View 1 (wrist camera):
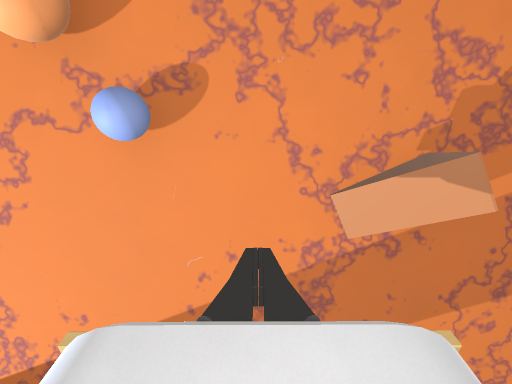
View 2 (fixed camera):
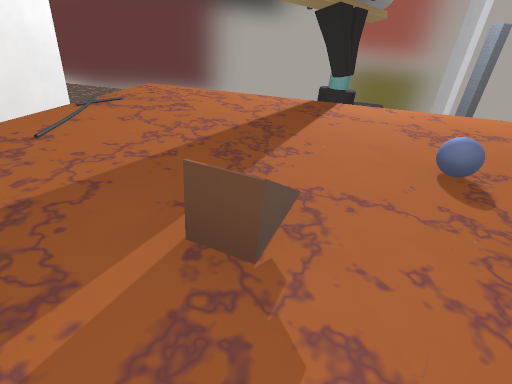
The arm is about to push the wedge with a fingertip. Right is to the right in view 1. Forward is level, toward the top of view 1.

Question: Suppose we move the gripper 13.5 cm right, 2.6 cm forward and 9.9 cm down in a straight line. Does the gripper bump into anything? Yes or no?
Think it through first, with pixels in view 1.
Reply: Path of the gripper's tip: (257, 256) to (400, 186)
Height above the table: 8.5 cm to -1.5 cm
After 11.4 cm, a finger hits the wedge at (374, 207).
Answer: Yes
